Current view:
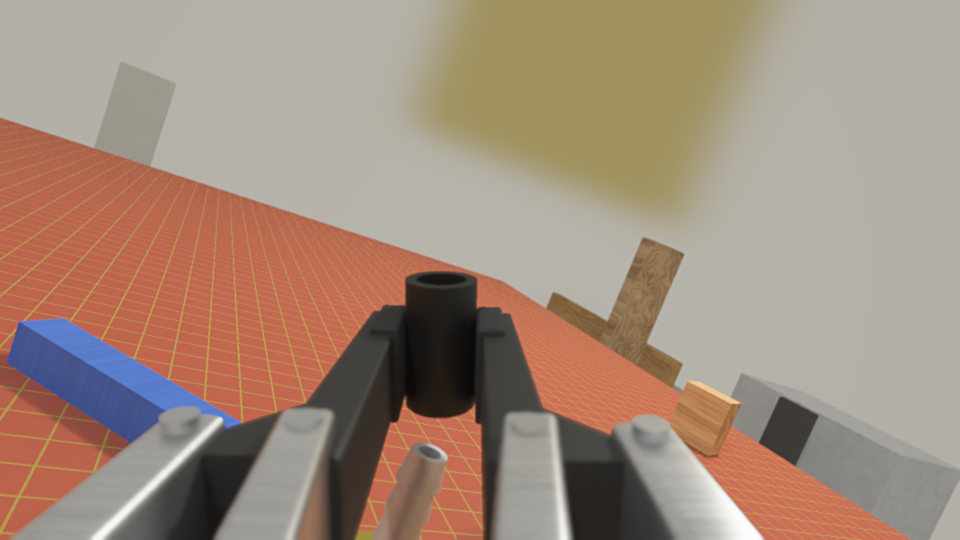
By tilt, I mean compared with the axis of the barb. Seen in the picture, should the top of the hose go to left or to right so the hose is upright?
right
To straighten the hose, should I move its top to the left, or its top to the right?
Top to the right
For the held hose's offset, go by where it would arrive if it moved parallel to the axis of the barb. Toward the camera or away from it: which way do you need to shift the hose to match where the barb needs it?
Toward
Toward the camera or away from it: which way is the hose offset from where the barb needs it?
Away
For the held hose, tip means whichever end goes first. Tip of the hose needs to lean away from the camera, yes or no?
No
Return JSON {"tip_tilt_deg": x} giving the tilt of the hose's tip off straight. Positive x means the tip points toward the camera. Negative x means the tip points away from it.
{"tip_tilt_deg": -8.2}
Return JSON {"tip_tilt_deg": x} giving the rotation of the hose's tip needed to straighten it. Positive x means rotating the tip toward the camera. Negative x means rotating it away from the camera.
{"tip_tilt_deg": 8.2}
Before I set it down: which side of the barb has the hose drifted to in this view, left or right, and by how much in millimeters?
Left, 2 millimeters
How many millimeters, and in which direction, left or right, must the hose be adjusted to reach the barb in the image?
2 mm, right
